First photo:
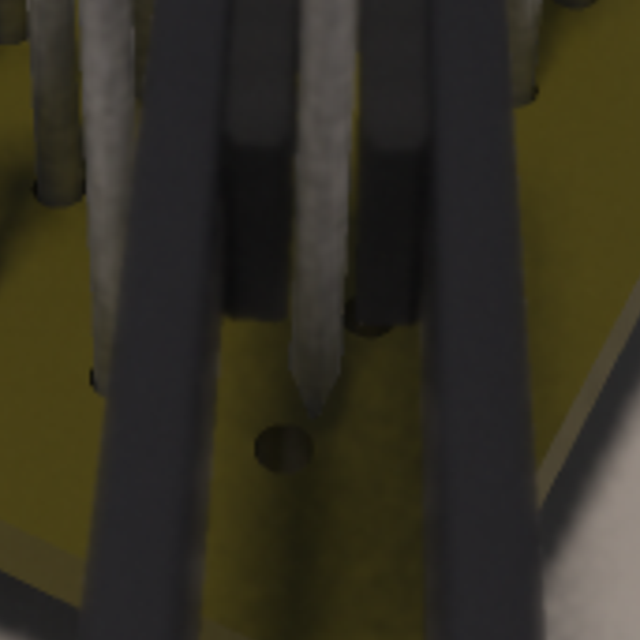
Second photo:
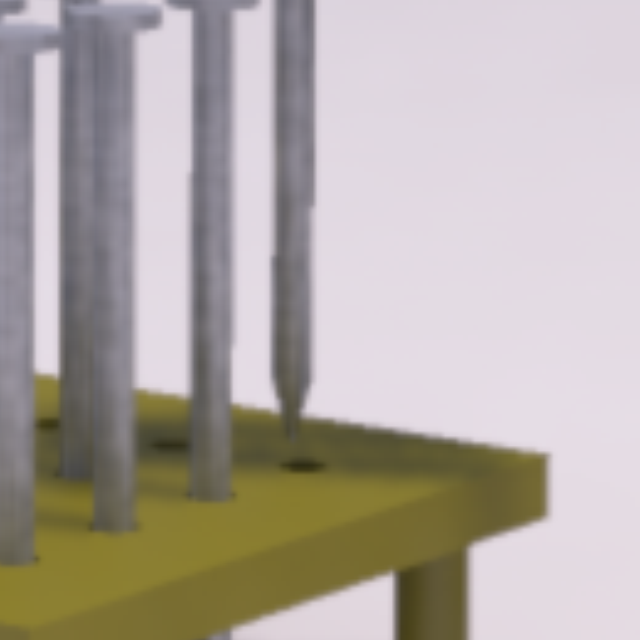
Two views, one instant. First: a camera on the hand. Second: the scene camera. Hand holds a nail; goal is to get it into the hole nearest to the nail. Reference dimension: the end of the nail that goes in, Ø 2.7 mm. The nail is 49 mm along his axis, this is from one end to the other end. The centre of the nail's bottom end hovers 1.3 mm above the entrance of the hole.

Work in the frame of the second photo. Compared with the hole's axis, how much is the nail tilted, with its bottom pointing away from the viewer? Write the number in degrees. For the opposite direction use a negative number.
0
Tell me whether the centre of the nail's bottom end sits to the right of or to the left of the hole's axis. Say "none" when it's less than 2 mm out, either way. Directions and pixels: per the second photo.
none
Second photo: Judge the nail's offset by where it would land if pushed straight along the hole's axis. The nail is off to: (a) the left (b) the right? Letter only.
a
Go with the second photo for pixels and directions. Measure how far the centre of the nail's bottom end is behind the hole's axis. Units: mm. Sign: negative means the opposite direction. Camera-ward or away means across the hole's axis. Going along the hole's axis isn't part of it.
1.7
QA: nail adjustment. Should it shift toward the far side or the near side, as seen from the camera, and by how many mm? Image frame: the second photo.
Near side, 1.7 mm
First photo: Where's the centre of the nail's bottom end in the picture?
(313, 417)
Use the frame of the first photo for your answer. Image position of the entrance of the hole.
(284, 448)
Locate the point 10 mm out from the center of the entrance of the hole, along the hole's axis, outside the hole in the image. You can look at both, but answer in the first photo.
(286, 320)
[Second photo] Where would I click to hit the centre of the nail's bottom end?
(291, 440)
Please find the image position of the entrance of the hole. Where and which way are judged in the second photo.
(303, 466)
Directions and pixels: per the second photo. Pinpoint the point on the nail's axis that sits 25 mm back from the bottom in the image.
(294, 59)
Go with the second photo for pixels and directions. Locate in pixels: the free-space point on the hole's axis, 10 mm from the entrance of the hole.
(304, 315)
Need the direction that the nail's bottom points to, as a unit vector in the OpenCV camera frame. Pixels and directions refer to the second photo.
[0.00, 0.98, 0.18]
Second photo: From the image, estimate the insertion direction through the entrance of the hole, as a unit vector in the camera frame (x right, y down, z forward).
[0.00, 0.98, 0.18]
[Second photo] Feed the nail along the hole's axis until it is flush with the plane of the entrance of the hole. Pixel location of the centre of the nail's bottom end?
(291, 460)
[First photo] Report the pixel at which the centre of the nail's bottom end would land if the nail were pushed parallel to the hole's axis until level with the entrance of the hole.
(313, 433)
